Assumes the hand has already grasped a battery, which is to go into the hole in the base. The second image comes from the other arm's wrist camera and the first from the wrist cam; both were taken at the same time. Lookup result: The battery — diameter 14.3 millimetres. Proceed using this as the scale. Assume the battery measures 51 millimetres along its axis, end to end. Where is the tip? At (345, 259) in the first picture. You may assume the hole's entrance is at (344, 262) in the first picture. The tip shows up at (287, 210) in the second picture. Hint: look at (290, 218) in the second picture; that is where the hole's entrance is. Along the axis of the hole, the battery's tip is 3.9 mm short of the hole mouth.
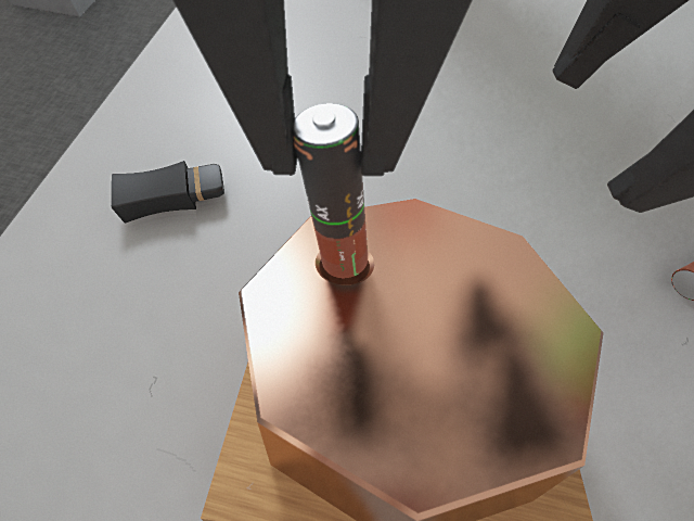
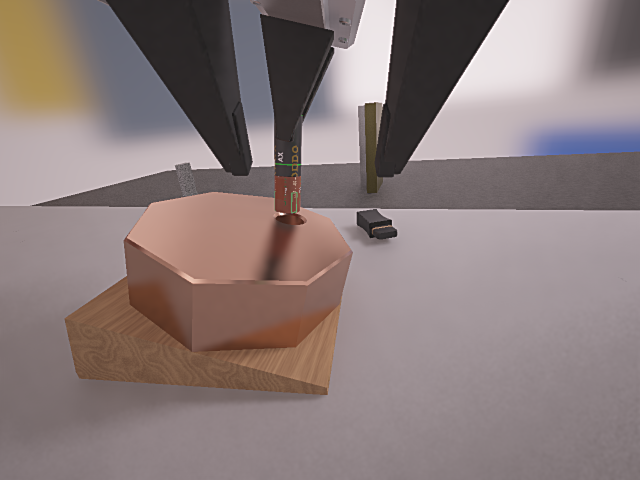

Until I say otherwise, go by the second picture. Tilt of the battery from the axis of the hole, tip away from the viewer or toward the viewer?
toward
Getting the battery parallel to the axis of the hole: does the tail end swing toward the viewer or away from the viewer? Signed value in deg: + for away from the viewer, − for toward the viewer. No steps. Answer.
-7.5
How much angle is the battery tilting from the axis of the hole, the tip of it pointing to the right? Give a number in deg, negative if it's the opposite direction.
7.6
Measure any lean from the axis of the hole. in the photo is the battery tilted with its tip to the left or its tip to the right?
right
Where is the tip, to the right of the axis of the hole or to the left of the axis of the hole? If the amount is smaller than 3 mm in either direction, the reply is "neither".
neither
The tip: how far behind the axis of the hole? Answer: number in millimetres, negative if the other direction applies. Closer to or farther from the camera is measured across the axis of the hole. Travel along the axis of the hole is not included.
0.2
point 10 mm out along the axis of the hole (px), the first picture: (345, 240)
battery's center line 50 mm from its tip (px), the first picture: (324, 122)
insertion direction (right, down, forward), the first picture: [-0.02, 0.68, 0.73]
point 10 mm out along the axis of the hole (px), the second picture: (292, 201)
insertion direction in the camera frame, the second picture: [-0.18, 0.89, 0.41]
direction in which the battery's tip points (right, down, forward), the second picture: [-0.04, 0.95, 0.30]
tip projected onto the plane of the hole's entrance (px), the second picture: (286, 217)
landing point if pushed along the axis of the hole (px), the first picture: (344, 267)
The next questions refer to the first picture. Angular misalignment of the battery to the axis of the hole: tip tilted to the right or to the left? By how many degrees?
right, 6.5°
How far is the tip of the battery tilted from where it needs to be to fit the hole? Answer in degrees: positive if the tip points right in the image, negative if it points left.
+6.5°
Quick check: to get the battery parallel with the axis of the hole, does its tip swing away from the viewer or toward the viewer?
toward
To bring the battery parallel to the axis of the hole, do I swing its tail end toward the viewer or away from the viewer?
away
